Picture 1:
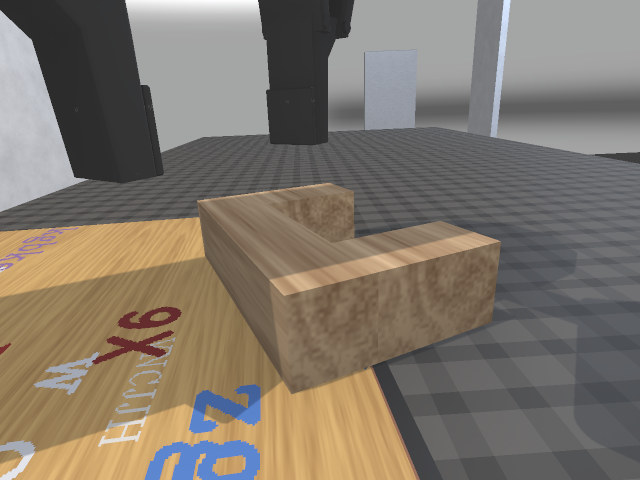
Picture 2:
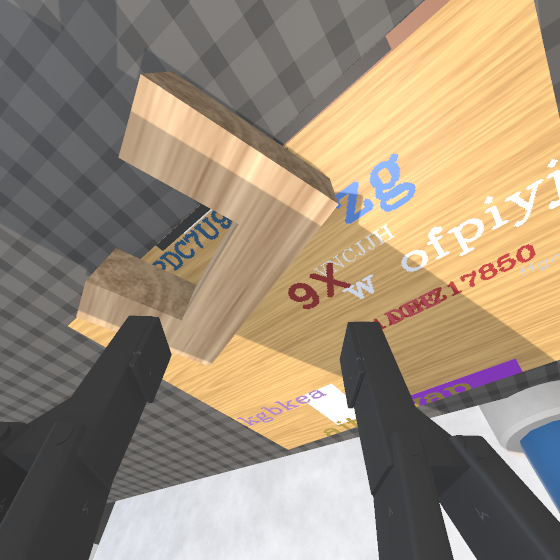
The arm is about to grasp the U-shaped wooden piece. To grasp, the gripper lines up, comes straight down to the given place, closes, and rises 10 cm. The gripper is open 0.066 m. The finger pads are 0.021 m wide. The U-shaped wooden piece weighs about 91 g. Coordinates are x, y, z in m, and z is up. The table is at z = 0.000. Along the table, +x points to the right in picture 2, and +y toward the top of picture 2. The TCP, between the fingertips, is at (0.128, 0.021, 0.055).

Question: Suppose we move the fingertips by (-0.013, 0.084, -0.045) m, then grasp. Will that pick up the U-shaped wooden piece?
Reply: No.
